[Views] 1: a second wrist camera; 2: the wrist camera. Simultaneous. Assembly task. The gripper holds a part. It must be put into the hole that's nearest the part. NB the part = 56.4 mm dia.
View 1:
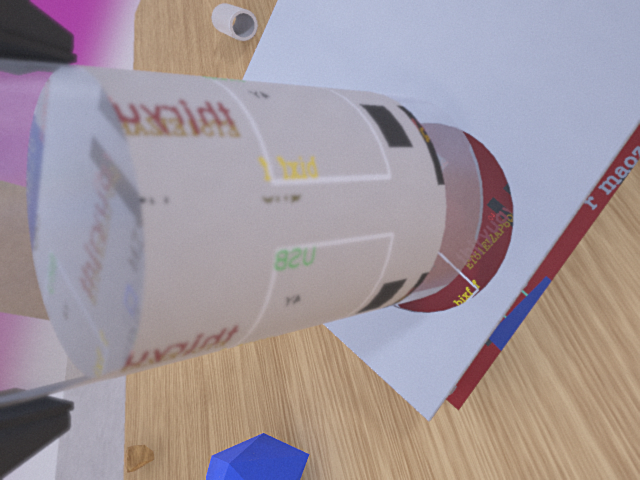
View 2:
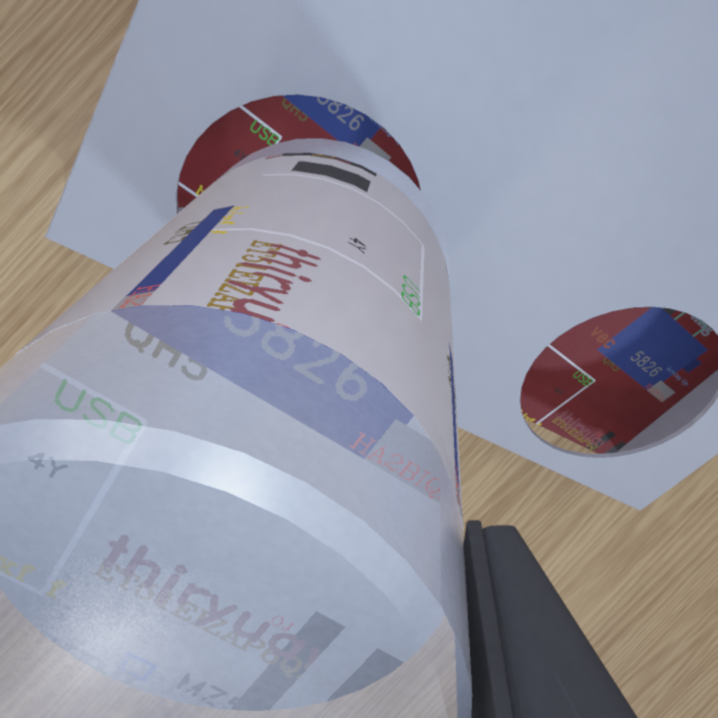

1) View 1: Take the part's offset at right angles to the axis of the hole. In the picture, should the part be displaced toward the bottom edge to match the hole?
Yes

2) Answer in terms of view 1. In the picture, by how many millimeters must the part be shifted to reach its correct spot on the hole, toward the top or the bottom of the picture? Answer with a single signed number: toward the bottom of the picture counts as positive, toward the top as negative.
+5.2 mm

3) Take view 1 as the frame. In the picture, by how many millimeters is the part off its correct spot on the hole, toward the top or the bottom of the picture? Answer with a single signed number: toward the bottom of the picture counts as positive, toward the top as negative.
-5.2 mm

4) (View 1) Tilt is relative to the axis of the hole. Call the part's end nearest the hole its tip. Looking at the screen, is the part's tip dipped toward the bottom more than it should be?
No

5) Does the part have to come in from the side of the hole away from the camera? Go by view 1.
No

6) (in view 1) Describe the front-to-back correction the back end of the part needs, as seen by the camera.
Leaning toward the camera
